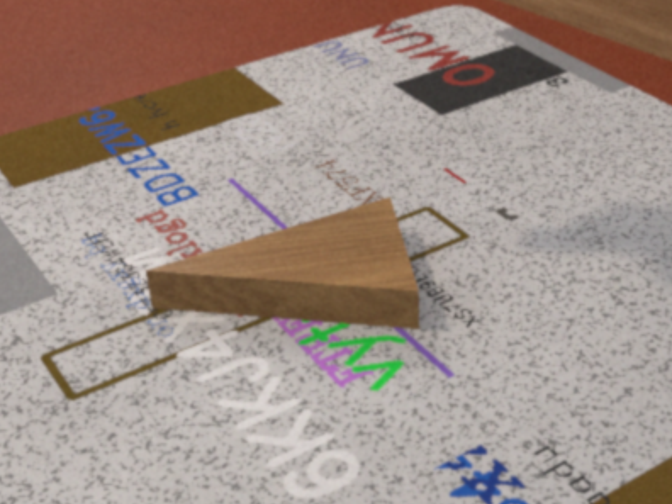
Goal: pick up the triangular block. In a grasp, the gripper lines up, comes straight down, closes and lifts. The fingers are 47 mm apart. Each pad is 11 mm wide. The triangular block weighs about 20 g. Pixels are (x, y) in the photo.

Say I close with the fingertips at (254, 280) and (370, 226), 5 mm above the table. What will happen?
A finger hits the triangular block on the way in.
